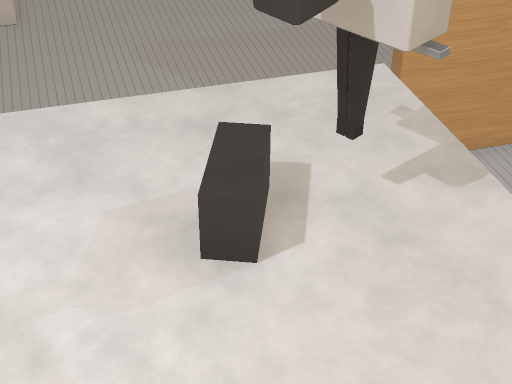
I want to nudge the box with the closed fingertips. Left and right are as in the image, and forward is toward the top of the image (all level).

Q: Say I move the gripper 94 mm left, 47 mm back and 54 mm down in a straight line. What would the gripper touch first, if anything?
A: The box
